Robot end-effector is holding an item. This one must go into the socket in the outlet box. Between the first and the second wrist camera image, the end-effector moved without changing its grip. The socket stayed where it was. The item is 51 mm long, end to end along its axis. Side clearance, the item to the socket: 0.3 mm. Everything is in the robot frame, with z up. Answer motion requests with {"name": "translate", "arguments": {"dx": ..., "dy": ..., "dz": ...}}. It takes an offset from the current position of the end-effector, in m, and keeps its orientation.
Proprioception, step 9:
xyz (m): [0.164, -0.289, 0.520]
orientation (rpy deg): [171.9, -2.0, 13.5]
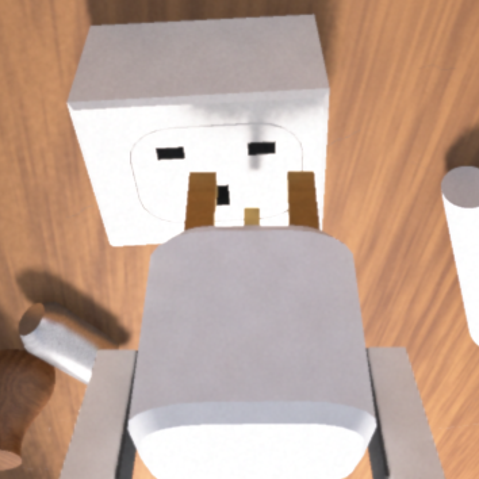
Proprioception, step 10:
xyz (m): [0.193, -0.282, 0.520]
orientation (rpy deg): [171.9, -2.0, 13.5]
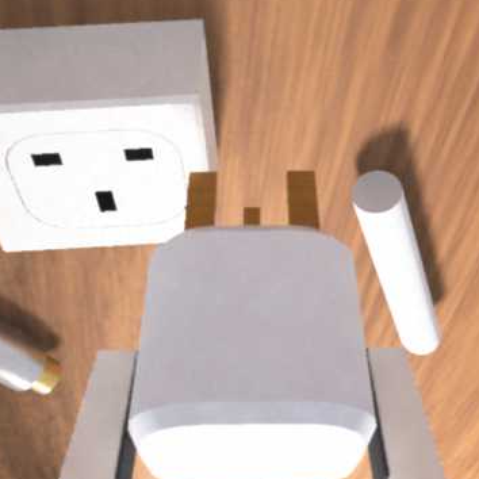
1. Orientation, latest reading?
[171.9, -2.0, 13.5]

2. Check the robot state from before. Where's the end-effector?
[0.193, -0.282, 0.520]

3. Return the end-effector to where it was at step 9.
{"name": "translate", "arguments": {"dx": -0.029, "dy": -0.007, "dz": 0.000}}
